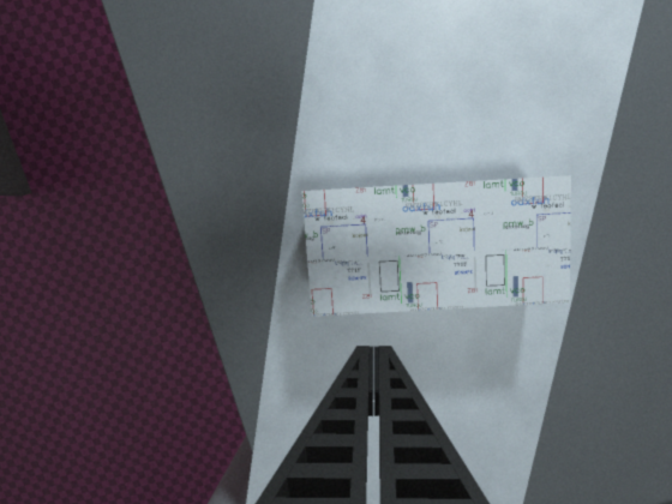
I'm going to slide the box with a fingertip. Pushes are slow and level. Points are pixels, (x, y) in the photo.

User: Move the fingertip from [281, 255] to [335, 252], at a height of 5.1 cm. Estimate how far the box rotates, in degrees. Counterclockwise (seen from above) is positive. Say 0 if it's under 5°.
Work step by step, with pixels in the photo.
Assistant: In the photo, it goes mostly right.
The center of mass is at [430, 242]. Projected to the push's height, it's at [436, 246].
The push's line passes through the center of mass.
Pushing right, through the center of mass, slides it with almost no turn.
Answer: 0
